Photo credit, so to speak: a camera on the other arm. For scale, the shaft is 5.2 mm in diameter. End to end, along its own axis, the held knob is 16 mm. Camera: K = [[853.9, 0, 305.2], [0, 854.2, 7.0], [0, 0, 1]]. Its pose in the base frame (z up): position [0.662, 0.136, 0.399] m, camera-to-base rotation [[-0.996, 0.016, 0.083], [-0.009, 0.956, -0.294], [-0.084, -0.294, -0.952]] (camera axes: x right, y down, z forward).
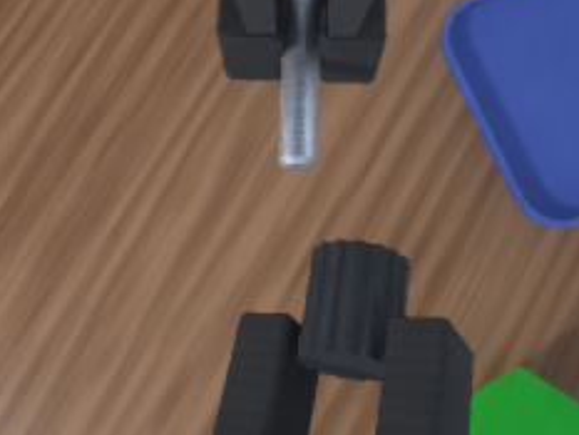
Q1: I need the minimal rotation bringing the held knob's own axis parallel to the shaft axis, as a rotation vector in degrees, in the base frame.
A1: [-7, -1, 6]

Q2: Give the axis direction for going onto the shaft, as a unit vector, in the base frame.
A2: [0.00, -0.98, -0.21]

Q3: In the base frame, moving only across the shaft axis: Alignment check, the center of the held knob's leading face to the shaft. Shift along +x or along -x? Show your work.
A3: Move right ≈ -9.2 mm, along [-1.00, 0.01, -0.06]
Move farther from the camera ≈ -23.3 mm, along [0.06, 0.21, -0.98]
x: -9.2 × -1.0 + -23.3 × 0.06 = 7.8 mm
Answer: +x

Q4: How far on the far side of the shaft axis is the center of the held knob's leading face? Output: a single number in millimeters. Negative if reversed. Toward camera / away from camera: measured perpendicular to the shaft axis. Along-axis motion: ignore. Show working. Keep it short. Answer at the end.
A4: Leading end at [360, 258], shaft at [297, 168]
Gap along the axis ≈ 6.4 mm
Pushed straight on, it lands at [360, 216]
Its miss has a component of 47.1 px farther from the camera
Scale that way ≈ 2.02 px/mm
Offset = 47.1 / 2.02 = 23.3 mm
Answer: +23.3

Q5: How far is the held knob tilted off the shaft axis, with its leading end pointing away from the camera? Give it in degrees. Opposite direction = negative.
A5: +7

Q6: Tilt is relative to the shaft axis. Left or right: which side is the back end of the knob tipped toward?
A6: Left

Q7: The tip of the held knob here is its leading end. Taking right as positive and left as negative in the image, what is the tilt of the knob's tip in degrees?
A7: 7°

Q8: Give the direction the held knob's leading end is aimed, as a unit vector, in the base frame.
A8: [-0.11, -0.94, -0.33]

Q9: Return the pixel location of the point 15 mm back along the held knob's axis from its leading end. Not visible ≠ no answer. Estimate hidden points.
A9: [349, 360]

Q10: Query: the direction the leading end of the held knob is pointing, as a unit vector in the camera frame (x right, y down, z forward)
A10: [0.15, -0.80, 0.58]

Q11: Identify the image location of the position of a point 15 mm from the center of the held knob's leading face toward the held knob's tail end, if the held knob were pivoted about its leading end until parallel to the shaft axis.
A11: [361, 363]
